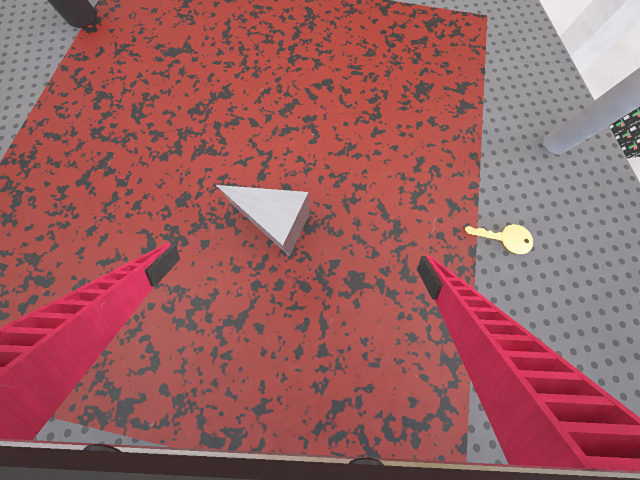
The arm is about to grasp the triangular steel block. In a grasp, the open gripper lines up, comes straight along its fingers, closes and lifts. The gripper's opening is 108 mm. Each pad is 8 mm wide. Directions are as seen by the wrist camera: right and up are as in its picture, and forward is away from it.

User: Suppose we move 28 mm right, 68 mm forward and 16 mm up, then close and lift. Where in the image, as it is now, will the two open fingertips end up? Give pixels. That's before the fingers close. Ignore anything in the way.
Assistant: (270, 225) and (418, 232)

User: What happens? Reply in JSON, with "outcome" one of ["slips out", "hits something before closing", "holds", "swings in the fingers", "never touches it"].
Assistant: {"outcome": "hits something before closing"}
